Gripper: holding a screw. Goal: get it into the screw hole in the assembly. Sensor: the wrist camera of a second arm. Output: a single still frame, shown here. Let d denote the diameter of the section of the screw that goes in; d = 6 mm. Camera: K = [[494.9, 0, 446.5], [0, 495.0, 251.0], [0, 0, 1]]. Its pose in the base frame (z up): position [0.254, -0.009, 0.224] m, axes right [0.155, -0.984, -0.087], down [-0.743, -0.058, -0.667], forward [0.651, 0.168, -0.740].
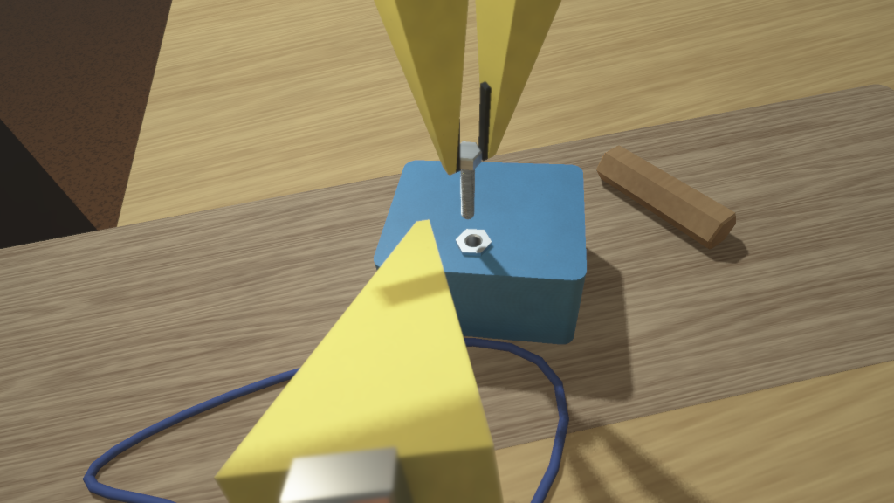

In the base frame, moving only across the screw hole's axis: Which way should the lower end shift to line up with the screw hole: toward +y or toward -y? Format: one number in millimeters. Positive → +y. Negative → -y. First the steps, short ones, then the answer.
Move to the right ≈ 1.8 mm, along [0.18, -0.98, 0.00]
Move away from the viewer ≈ -2.4 mm, along [0.98, 0.18, 0.00]
y: 1.8 × -0.98 + -2.4 × 0.18 = -2.2 mm
Answer: -2.2
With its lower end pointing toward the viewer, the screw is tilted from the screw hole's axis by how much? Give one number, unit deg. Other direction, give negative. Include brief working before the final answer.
Lower end at x=467, y=214
30 mm back along its center line: x=467, y=170
If it were straight, that would be at x=463, y=160
The difference has a component of 8.7 px toward the viewer
At about 1.57 px/mm, that's 8.7 / 1.57 = 5.5 mm
Its top leans asin(5.5 / 30) = 11° that way, so its lower end points away from the viewer
Answer: -11
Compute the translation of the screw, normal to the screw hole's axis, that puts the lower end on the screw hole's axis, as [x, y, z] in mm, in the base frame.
[-2.0, -2.2, 0.0]
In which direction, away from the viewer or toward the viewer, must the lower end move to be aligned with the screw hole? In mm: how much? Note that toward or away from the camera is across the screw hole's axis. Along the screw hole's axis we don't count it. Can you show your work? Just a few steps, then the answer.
Lower end at x=467, y=214, screw hole at x=473, y=240
Gap along the axis ≈ 14.8 mm
Pushed straight in, it lands at x=469, y=237
Its miss has a component of 3.7 px away from the viewer
Scale that way ≈ 1.55 px/mm
Offset = 3.7 / 1.55 = 2.4 mm
Answer: toward, 2.4 mm
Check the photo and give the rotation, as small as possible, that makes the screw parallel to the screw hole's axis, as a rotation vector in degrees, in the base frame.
[-5, 10, 0]
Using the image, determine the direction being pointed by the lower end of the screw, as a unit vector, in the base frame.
[0.17, 0.08, -0.98]
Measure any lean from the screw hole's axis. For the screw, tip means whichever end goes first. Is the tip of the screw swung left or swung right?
It's swung left.
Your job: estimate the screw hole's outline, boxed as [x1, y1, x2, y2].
[466, 235, 480, 246]
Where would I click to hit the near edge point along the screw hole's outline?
x=473, y=246
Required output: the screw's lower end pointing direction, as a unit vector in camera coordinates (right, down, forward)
[0.04, 0.52, 0.85]
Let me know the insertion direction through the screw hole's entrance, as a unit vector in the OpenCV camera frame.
[0.09, 0.67, 0.74]
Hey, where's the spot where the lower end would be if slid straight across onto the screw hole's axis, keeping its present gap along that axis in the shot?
x=471, y=217
